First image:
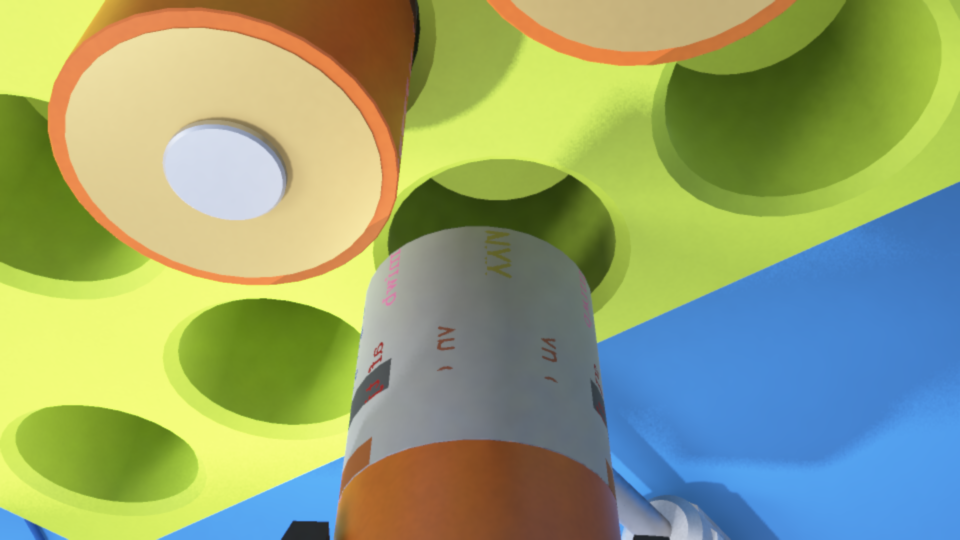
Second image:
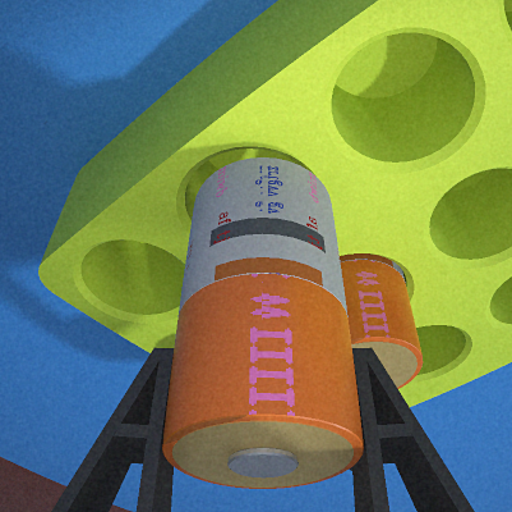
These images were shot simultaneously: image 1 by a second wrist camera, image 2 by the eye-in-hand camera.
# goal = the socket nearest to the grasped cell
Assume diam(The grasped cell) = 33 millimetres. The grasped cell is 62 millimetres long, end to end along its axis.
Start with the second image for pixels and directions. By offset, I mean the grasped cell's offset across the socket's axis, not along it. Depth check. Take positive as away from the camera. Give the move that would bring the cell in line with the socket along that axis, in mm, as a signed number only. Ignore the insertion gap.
+4.3

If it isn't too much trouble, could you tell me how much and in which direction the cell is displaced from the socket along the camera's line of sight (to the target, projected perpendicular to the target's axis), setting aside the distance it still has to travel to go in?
4.3 mm toward the camera
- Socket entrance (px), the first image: (501, 259)
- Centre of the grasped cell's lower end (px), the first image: (478, 309)
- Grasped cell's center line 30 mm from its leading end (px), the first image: (477, 489)
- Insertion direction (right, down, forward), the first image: [0.00, -0.70, 0.72]
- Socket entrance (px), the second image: (250, 208)
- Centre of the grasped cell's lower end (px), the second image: (263, 212)
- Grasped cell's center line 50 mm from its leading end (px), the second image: (263, 402)
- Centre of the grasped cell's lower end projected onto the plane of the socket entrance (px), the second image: (263, 195)
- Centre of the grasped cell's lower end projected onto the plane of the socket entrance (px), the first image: (478, 278)
